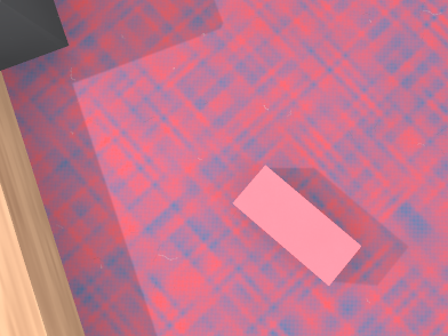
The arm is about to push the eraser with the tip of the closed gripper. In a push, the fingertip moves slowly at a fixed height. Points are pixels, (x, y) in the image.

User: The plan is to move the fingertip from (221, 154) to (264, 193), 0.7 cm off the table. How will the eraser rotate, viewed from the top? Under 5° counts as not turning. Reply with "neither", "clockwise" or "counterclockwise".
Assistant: neither
